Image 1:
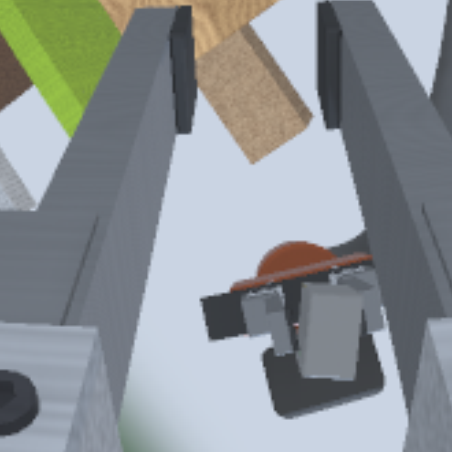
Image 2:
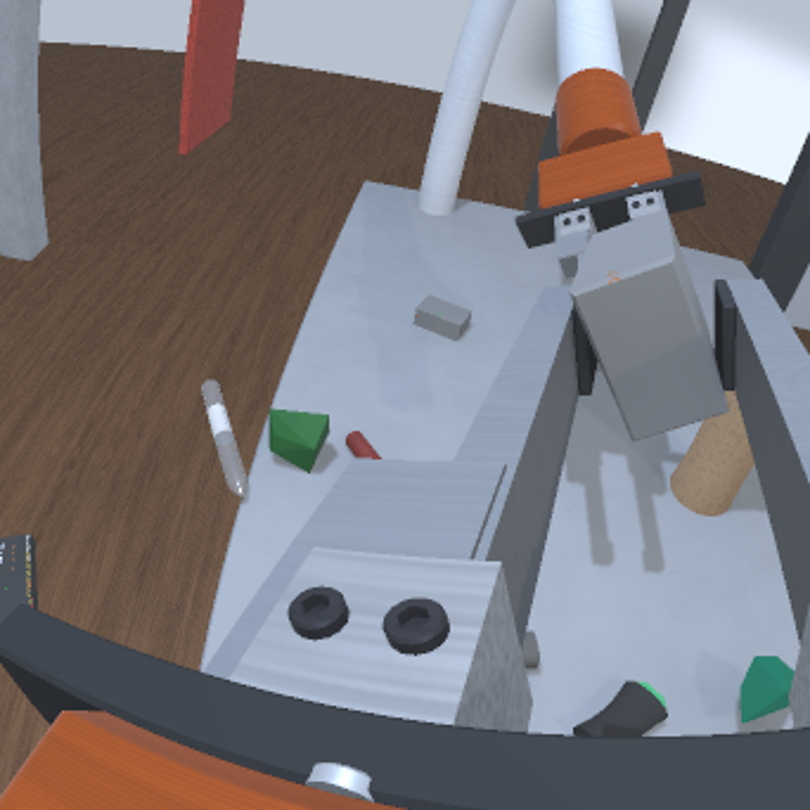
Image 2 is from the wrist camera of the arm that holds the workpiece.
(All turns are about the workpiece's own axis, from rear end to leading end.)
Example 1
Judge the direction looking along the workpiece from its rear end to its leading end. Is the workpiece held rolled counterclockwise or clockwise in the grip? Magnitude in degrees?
counterclockwise, 18°

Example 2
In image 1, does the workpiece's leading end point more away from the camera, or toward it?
toward

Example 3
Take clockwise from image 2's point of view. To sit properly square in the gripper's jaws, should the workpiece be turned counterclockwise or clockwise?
clockwise

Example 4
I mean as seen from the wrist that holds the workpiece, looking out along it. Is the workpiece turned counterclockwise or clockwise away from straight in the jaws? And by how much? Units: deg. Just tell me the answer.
counterclockwise, 18°
